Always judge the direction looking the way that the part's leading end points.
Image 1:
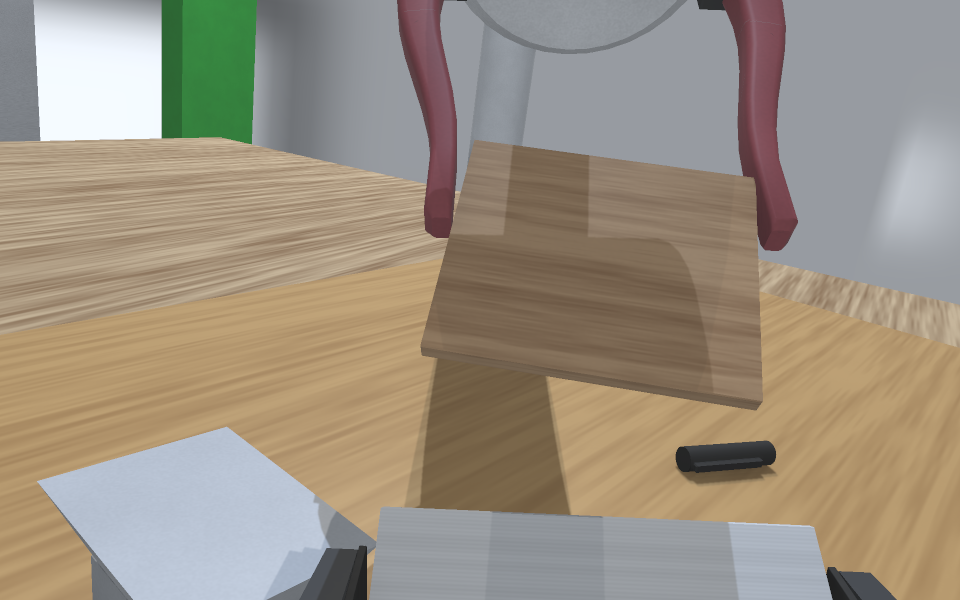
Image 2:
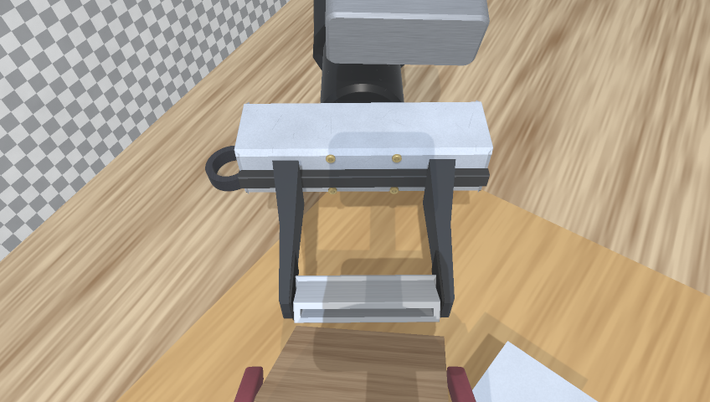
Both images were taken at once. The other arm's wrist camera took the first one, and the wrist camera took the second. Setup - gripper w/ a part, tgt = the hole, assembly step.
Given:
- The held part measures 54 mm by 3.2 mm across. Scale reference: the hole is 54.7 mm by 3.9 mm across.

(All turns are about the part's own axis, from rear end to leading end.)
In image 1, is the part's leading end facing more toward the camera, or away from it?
toward
